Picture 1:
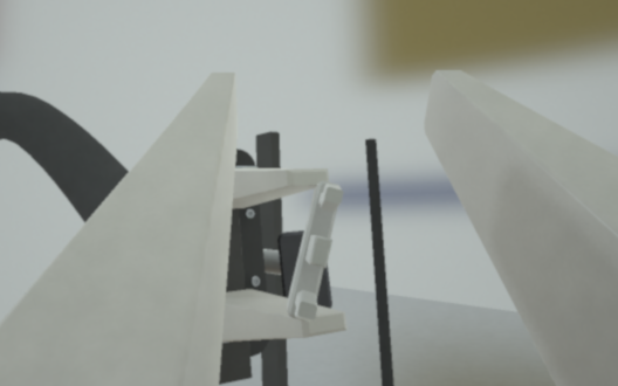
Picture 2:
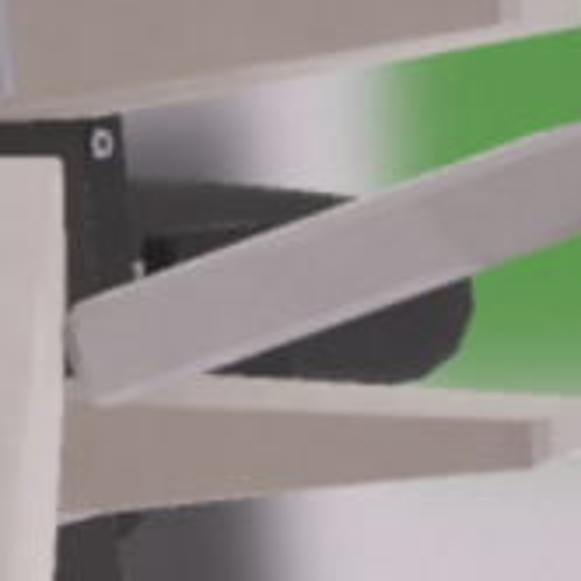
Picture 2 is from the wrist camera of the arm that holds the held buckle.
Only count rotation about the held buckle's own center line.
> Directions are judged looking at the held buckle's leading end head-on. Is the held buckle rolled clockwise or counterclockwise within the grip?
clockwise

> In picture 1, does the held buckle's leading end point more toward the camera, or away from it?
toward
